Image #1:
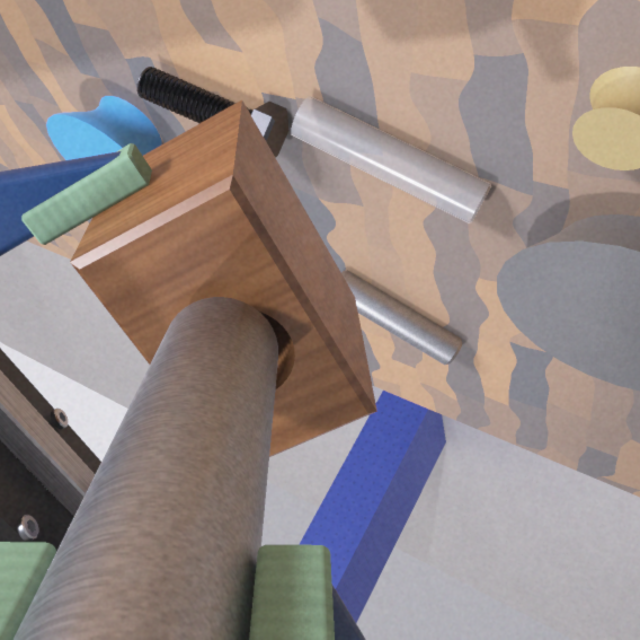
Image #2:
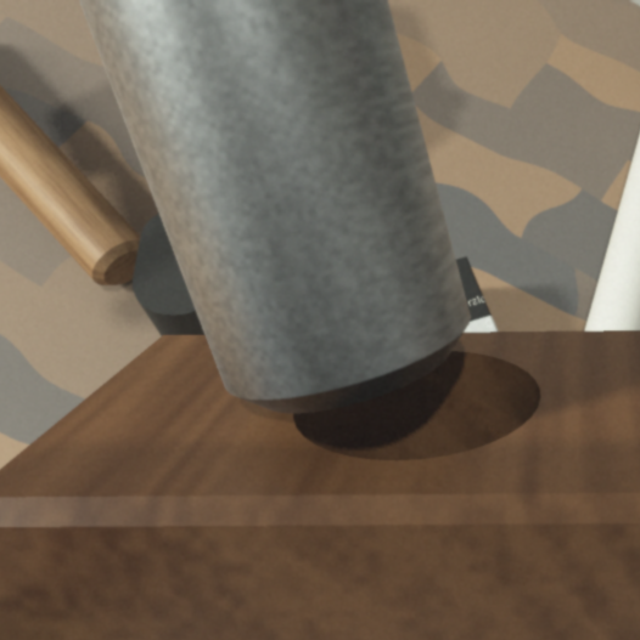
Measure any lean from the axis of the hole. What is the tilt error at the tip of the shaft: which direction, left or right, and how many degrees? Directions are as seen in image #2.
Right, 10.2°

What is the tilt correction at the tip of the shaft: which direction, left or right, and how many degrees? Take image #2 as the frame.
Left, 10.2°

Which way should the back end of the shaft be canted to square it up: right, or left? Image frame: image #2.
It should be canted right.

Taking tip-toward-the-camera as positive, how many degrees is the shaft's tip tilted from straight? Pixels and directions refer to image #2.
6.1 degrees

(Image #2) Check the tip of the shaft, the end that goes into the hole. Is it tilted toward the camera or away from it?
Toward the camera

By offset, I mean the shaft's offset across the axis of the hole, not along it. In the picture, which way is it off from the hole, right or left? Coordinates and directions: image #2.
left

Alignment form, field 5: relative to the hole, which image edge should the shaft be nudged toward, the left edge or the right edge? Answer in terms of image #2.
Right edge
